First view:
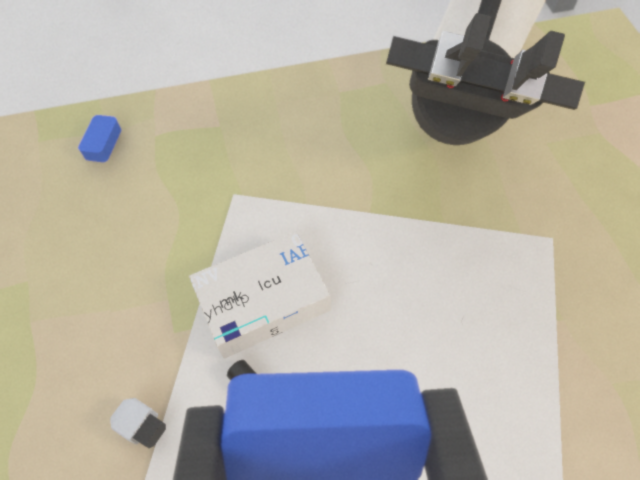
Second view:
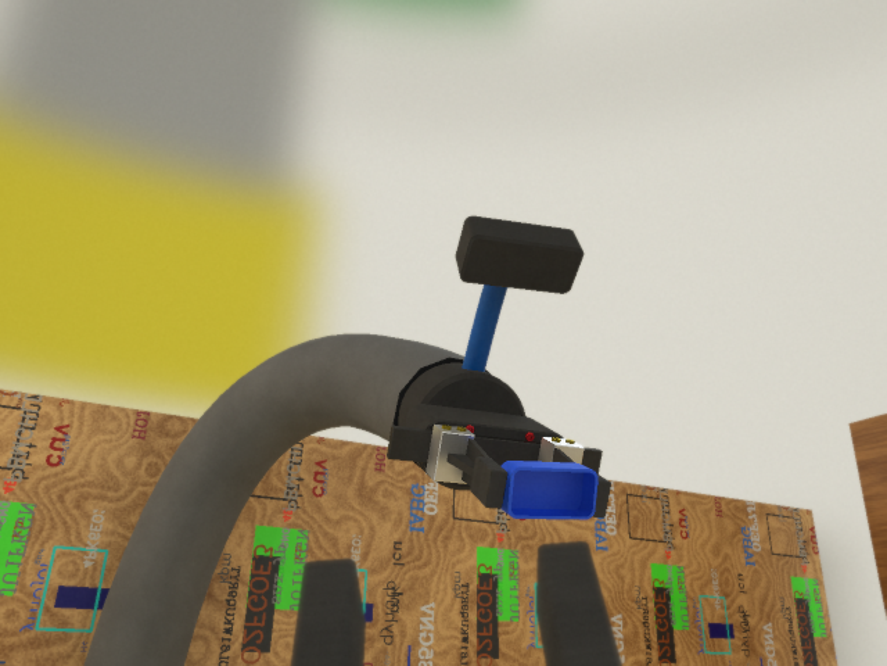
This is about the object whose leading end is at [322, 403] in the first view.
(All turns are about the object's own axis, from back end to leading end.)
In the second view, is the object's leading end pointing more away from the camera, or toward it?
Toward
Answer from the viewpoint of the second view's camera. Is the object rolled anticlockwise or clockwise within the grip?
Anticlockwise
